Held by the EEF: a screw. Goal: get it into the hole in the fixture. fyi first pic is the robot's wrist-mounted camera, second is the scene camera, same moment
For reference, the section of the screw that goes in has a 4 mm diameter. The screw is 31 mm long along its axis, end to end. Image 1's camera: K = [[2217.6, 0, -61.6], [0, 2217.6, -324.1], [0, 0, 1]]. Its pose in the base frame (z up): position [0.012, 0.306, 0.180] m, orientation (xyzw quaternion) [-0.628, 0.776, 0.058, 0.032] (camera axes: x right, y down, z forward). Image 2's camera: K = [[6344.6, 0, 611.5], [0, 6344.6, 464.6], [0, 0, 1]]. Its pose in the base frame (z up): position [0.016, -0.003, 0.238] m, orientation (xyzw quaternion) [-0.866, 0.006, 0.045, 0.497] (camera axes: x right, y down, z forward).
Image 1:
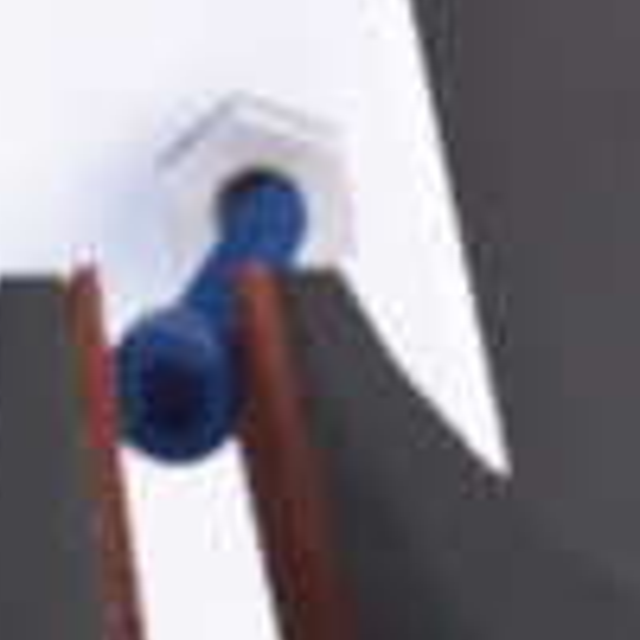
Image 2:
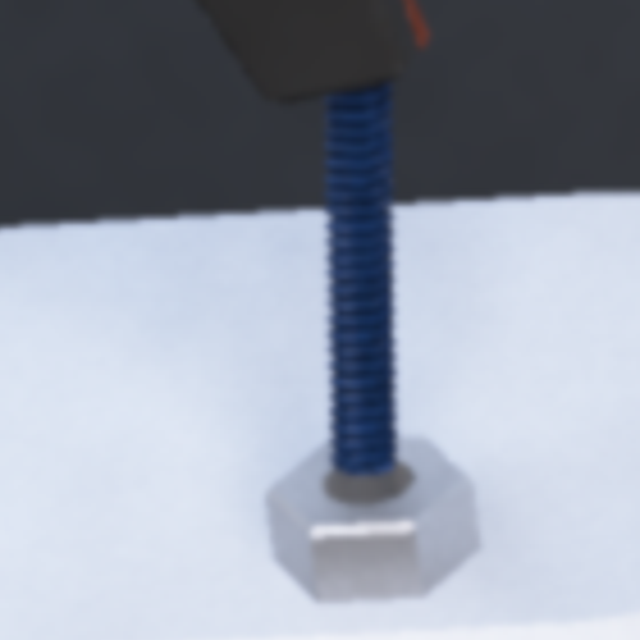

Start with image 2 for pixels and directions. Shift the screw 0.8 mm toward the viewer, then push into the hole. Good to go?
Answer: Not yet. That move goes the wrong way. Tilt the screw's rear end 5 degrees to the left and 9 degrees toward the viewer, pivoting on its leading end. Shift the screw 0.8 mm away from the viewer. Then push it straight in.
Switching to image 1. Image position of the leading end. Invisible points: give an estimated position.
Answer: (274, 220)
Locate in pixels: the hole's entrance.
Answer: (259, 214)
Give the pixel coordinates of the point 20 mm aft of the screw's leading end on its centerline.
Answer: (212, 323)
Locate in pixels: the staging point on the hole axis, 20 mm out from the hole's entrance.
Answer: (268, 336)
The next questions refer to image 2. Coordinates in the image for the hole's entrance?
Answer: (368, 481)
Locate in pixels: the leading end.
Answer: (364, 464)
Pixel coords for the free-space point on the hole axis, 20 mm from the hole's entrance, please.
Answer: (331, 173)
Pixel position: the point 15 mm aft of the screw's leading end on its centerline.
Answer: (359, 216)
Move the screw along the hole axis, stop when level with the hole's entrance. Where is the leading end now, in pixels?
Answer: (366, 488)
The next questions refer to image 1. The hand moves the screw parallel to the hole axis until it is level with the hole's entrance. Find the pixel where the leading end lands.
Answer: (274, 212)
